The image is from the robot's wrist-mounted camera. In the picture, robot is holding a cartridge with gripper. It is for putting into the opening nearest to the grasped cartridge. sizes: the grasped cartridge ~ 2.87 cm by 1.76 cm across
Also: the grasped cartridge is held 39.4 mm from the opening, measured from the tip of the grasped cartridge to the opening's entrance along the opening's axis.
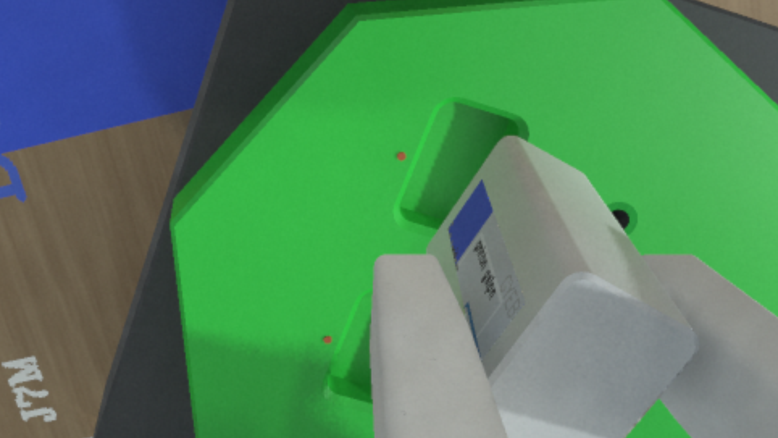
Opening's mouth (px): (460, 173)
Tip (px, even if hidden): (504, 217)
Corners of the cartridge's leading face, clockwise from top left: (507, 133), (587, 178), (501, 296), (425, 253)
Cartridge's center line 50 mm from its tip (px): (566, 381)
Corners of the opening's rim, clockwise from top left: (444, 100), (527, 125), (474, 243), (395, 220)
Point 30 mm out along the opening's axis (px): (501, 233)
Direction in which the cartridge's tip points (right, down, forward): [0.17, -0.25, 0.95]
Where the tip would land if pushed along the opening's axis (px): (449, 141)
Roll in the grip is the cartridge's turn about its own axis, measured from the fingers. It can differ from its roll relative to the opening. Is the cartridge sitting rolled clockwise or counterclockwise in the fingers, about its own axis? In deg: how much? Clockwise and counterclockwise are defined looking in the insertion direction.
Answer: Clockwise, 28°
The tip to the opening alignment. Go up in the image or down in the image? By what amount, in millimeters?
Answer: Down, 8.1 mm
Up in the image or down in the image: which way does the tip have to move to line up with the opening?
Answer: Down
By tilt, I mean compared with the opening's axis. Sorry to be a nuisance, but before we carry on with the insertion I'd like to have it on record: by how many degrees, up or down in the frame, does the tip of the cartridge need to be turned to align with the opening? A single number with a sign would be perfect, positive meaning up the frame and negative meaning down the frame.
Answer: +2°
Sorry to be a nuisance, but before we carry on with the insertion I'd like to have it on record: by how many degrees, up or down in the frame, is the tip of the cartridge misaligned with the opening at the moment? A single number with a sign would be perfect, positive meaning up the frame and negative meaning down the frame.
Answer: -2°
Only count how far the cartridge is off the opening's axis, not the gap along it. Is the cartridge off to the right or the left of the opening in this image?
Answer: The left
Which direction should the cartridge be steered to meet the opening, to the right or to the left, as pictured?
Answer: It should be steered to the right.
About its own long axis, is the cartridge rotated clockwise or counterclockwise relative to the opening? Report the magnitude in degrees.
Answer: Clockwise, 10°
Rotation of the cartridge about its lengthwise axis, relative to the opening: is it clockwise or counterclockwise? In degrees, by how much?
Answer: Clockwise, 10°
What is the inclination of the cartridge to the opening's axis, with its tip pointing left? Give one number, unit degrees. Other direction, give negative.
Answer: -10
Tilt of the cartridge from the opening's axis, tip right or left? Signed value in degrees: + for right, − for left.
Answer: +10
